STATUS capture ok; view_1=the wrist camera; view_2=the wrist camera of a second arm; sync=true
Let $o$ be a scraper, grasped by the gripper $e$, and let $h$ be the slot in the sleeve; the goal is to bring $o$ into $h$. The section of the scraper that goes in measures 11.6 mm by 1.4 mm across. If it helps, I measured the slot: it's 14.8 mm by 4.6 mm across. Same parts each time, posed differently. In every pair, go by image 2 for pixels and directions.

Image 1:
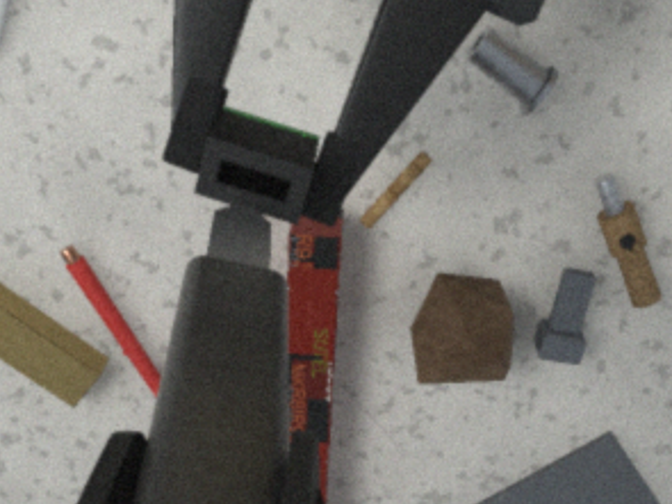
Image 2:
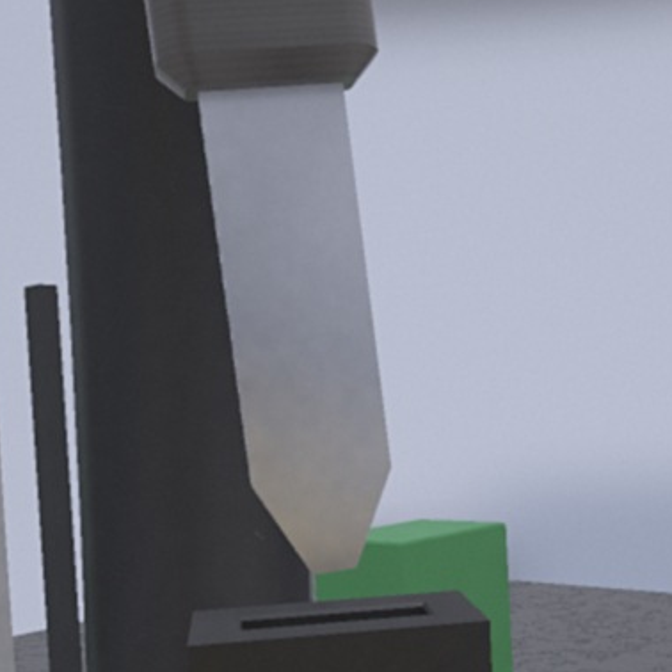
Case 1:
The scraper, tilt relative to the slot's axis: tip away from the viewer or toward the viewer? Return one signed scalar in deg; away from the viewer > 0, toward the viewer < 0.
0
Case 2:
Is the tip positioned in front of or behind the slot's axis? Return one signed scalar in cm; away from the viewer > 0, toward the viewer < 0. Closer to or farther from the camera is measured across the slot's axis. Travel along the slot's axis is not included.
+0.50
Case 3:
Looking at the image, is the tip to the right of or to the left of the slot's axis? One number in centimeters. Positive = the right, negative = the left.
+0.01
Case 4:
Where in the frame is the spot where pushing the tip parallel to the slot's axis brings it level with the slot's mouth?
[336, 602]

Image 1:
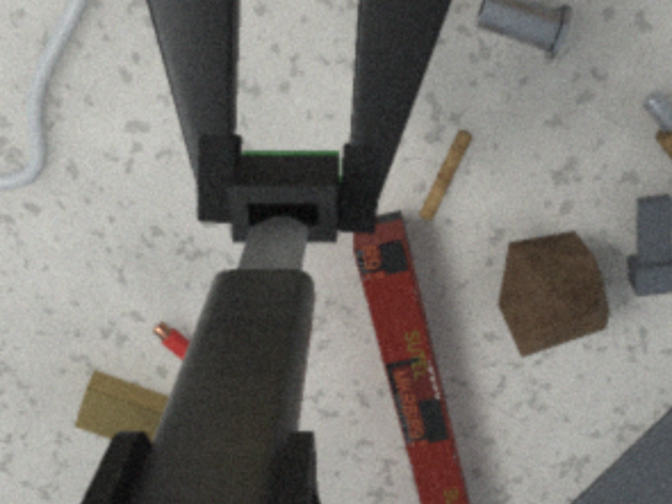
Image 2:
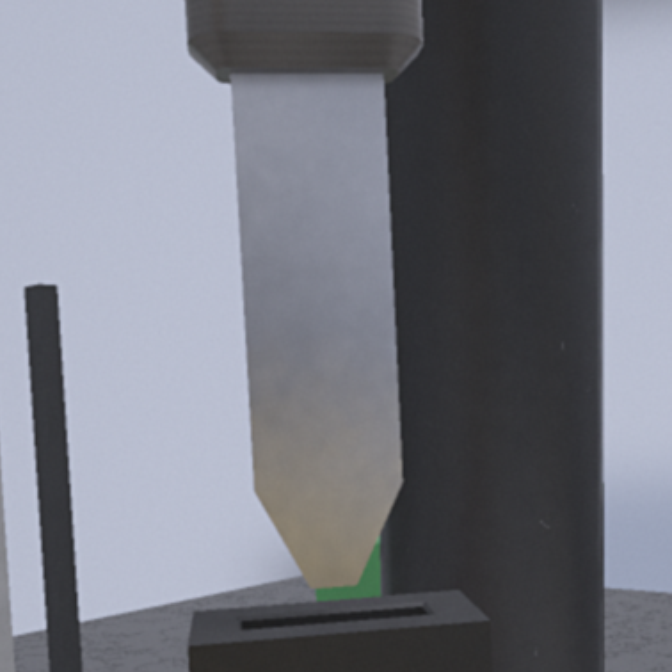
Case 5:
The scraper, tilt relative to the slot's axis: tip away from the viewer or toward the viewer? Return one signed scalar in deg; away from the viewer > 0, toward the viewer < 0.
0
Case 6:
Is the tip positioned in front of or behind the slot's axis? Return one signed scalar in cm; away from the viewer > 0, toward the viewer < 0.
0.00
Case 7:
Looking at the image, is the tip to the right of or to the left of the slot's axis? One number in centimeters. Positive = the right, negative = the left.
0.00
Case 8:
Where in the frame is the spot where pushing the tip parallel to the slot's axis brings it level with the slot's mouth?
[335, 615]
